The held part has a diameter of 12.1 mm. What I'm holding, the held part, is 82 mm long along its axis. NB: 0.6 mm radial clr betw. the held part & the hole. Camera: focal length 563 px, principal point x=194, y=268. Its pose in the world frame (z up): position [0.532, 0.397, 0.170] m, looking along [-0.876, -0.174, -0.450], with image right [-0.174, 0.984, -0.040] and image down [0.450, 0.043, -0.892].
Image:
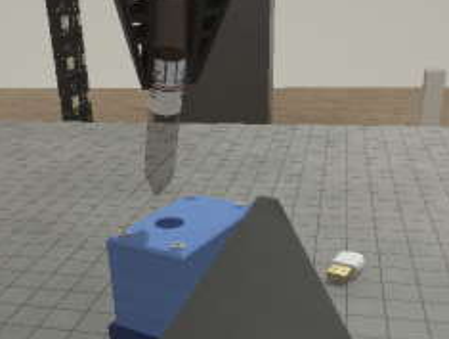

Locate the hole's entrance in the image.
x=169, y=222
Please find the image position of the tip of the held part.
x=157, y=193
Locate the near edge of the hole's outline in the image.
x=169, y=228
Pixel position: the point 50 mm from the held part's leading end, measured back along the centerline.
x=166, y=85
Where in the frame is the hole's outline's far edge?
x=168, y=217
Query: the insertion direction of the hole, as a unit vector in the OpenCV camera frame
[0.04, 0.89, 0.45]
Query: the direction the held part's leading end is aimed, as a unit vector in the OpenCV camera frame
[-0.11, 0.70, 0.71]
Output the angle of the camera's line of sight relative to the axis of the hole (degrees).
68 degrees
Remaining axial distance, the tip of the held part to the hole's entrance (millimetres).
13 mm
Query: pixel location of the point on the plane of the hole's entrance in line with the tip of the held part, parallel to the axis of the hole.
x=159, y=222
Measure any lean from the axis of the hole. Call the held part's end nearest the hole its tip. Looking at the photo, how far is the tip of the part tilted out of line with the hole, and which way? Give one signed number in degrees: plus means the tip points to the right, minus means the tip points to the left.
-7°
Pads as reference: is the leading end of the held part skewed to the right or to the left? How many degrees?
Left, 3 degrees
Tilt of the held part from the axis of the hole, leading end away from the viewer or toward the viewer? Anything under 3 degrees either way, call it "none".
Away
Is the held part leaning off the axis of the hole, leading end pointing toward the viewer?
No
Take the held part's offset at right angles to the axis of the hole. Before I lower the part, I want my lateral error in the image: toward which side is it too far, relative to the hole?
The left.
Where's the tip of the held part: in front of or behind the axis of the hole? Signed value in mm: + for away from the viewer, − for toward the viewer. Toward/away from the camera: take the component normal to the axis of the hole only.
2
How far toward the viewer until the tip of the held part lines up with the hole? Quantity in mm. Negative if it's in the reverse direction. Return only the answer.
2
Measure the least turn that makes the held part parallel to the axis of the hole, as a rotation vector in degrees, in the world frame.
[12, -17, 0]
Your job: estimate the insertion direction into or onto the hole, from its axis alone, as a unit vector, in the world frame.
[0.00, 0.00, -1.00]
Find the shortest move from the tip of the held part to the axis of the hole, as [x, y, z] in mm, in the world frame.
[0.5, 4.5, 0.0]
